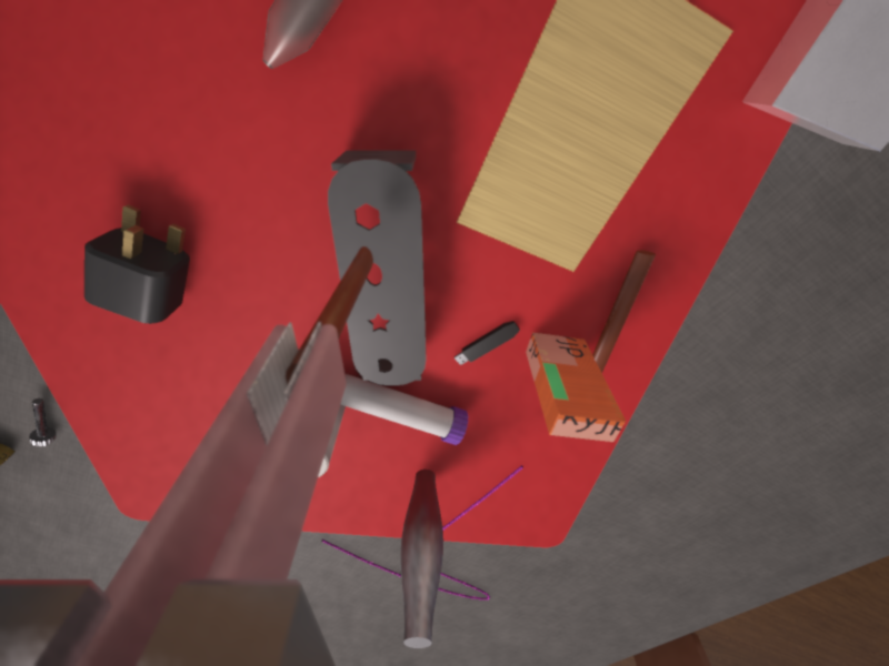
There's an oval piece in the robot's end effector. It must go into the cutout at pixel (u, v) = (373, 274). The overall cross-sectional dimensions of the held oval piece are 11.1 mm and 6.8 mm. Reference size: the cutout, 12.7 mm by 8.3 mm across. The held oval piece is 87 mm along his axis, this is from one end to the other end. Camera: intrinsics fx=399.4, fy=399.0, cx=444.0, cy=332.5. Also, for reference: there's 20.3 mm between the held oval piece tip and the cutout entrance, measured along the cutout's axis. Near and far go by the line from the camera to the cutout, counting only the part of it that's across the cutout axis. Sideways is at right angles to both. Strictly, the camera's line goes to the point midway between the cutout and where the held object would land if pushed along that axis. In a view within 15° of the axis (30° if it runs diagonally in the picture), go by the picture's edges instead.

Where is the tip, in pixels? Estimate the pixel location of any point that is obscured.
[365, 258]

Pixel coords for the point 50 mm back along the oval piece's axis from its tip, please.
[337, 312]

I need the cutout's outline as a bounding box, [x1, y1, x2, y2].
[365, 263, 382, 286]

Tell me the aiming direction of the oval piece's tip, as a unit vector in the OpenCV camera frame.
[0.01, -0.50, 0.86]

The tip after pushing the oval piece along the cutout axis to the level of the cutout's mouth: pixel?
[372, 241]

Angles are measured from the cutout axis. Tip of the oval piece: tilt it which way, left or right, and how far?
2° to the left

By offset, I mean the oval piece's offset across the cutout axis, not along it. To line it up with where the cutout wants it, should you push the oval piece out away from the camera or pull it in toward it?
Push out

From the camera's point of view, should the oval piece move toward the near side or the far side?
Toward the far side.

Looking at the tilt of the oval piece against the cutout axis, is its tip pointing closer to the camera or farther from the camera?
farther

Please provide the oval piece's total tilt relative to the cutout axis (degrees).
4°
